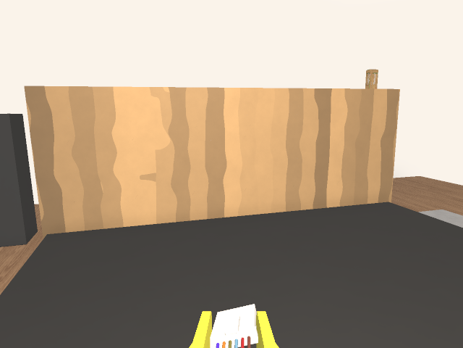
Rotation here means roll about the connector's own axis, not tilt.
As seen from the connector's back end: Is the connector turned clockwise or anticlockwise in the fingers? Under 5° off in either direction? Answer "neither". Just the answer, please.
Anticlockwise
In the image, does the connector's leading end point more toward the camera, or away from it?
Away
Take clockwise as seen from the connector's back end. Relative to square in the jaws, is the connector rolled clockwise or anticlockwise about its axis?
Anticlockwise
